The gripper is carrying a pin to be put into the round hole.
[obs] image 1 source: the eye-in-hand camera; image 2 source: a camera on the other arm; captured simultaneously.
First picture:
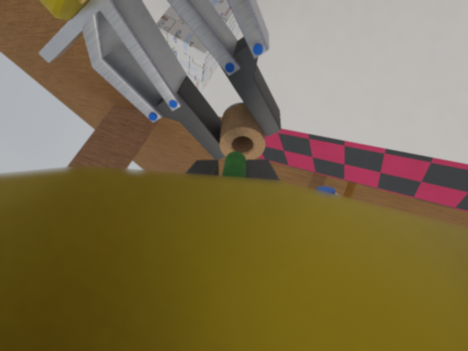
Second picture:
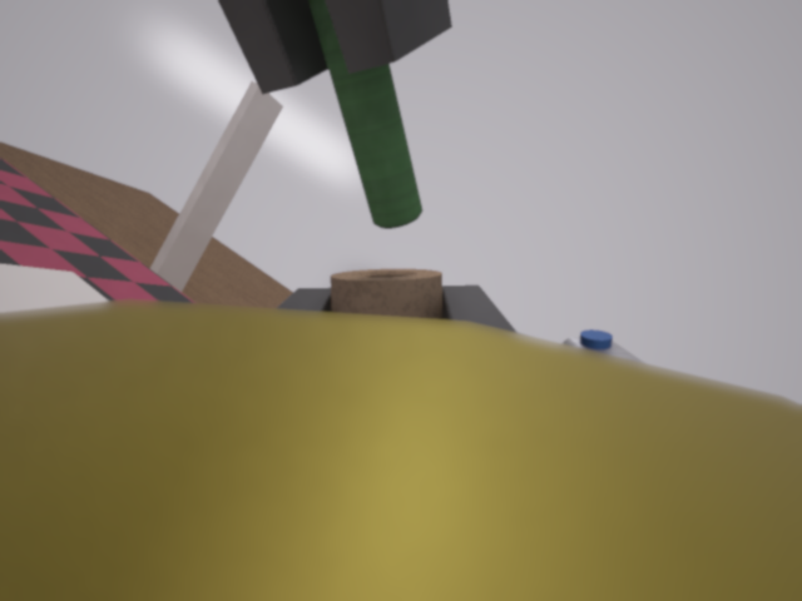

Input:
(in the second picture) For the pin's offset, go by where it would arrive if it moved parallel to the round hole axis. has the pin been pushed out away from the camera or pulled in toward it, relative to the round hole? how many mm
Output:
pulled in toward the camera, 2 mm
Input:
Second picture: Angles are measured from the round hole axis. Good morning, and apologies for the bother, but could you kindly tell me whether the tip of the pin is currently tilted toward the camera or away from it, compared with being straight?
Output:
Away
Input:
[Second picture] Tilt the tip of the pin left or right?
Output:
Left
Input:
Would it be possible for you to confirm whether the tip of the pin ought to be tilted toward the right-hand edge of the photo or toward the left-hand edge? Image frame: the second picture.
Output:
It ought to be tilted toward the left-hand edge.
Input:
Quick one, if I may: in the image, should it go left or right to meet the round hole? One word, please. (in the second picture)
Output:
left
